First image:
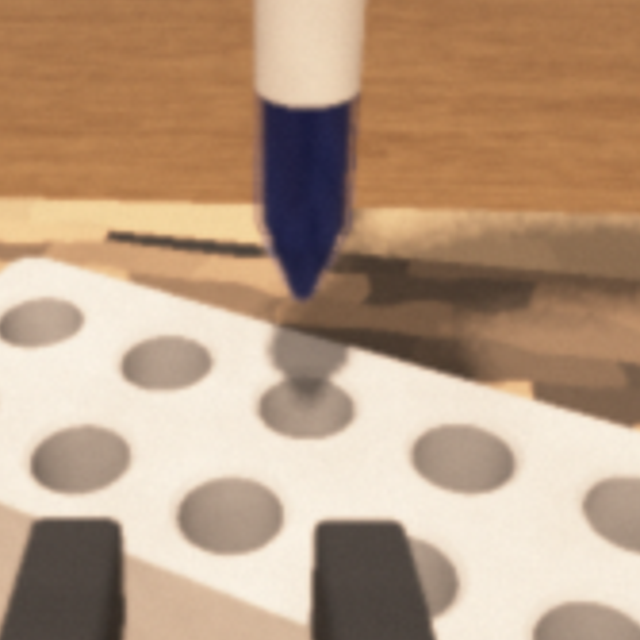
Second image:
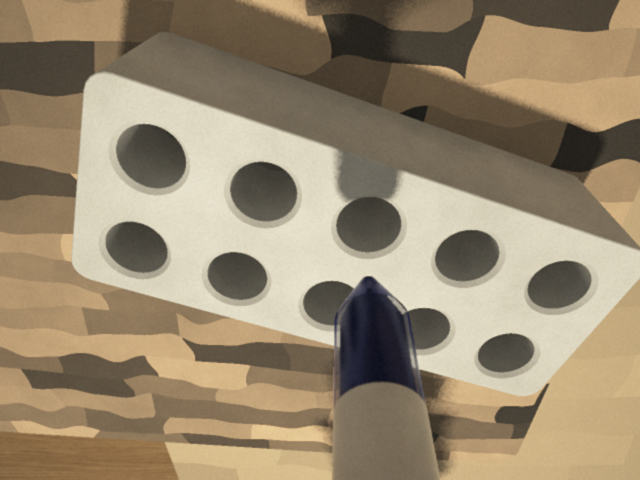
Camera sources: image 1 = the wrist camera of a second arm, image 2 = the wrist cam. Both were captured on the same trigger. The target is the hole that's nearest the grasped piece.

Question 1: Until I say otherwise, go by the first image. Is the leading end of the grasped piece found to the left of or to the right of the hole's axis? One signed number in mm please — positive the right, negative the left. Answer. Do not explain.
-1.8

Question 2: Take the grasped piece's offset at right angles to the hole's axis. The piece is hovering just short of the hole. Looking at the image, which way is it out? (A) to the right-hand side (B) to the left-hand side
B

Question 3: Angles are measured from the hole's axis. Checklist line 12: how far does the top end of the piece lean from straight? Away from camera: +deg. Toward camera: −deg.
1.9°

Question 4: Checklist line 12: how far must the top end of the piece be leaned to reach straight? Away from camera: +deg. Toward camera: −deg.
-1.9°

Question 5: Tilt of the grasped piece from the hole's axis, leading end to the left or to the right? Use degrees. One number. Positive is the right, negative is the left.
-0.3
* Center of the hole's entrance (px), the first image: (306, 402)
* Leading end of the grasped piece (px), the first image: (301, 295)
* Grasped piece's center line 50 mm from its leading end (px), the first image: (306, 104)
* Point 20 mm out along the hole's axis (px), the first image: (307, 342)
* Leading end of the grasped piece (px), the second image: (368, 282)
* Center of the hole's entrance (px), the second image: (368, 228)
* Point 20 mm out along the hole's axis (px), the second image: (371, 257)
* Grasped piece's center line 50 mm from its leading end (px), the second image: (378, 400)
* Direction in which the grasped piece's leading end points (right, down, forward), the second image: [0.03, -0.52, 0.85]
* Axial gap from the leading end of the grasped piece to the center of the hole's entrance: 34.5 mm
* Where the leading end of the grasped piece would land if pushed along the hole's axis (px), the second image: (364, 228)
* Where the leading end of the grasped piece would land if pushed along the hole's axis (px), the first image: (299, 402)

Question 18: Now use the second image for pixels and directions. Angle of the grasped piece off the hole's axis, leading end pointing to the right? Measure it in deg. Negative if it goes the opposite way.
-0.4

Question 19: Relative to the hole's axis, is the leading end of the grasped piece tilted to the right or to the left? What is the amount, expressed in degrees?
Left, 0.4°
